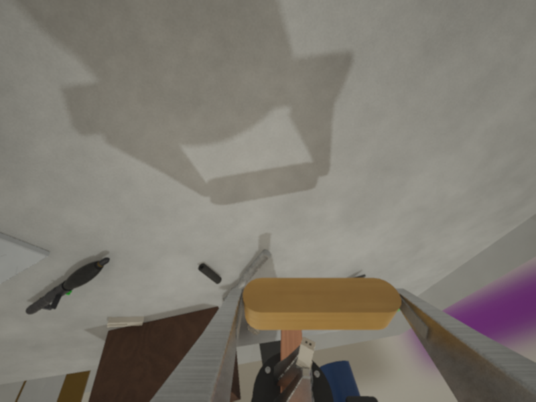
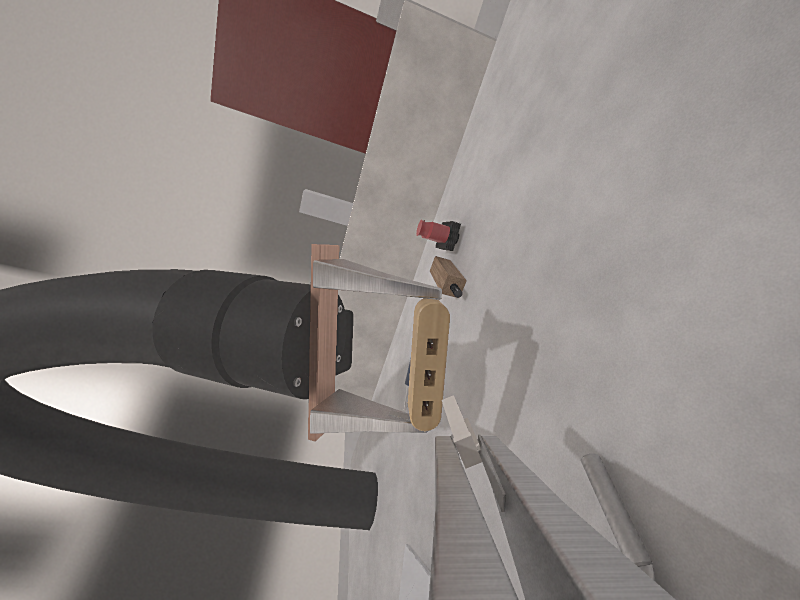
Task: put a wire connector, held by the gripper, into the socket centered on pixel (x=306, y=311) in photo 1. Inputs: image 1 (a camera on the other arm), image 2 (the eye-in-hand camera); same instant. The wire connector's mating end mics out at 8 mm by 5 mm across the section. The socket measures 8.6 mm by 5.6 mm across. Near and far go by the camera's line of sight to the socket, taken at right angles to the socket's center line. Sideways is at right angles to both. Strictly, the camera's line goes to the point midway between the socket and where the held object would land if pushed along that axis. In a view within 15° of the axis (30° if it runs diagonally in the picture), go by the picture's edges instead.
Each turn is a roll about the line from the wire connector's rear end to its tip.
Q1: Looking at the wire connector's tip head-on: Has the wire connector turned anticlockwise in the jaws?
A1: no
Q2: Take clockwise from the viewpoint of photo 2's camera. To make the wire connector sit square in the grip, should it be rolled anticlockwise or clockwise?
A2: clockwise
